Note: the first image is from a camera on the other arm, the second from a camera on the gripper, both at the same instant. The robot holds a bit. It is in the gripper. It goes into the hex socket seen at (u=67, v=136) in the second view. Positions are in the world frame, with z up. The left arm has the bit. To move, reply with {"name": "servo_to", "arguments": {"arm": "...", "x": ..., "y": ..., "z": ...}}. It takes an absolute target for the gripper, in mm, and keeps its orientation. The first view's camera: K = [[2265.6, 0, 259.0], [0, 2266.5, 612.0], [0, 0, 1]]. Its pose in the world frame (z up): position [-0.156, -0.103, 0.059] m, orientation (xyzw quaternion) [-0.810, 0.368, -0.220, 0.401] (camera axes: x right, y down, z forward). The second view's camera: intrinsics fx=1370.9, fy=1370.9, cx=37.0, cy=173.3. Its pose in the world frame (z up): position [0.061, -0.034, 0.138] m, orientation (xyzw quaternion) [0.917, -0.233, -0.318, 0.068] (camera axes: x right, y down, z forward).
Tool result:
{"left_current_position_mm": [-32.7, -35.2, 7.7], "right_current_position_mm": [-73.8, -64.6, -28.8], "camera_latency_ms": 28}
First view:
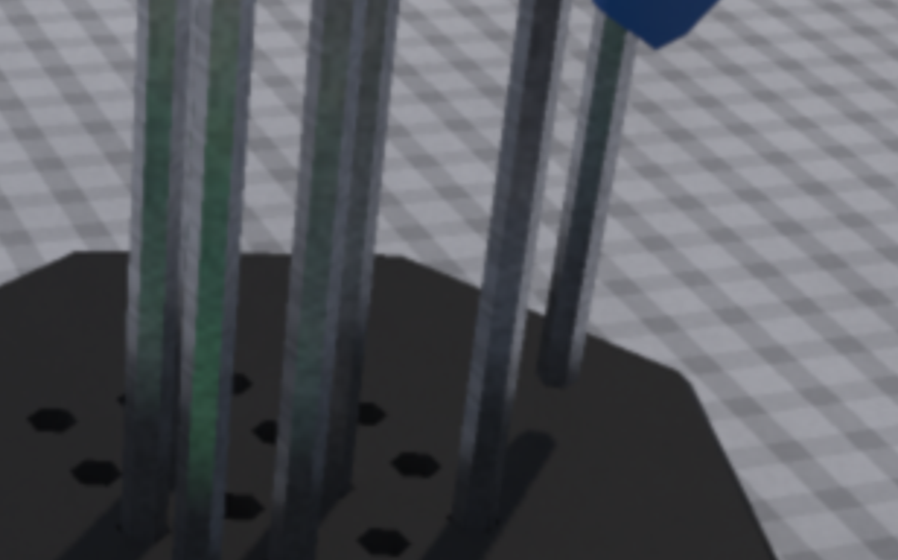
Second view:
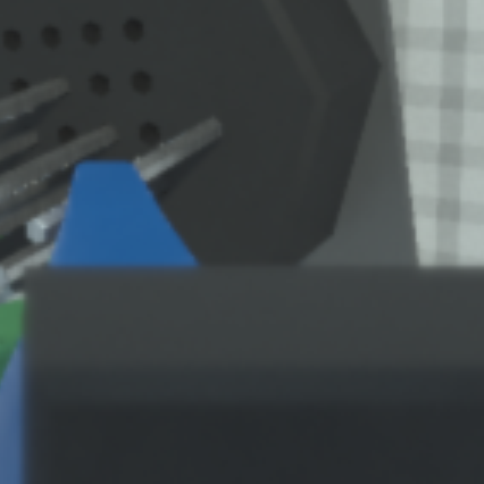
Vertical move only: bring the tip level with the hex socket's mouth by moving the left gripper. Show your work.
Now at [-32.7, -35.2, 7.7]
Move by [0.0, 0.0, -3.5]
x: -32.7 + 0.0 = -32.7
y: -35.2 + 0.0 = -35.2
z: 7.7 - 3.5 = 4.2
Answer: {"name": "servo_to", "arguments": {"arm": "left", "x": -32.7, "y": -35.2, "z": 4.2}}

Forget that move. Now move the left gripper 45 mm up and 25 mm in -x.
{"name": "servo_to", "arguments": {"arm": "left", "x": -57.7, "y": -35.2, "z": 52.7}}
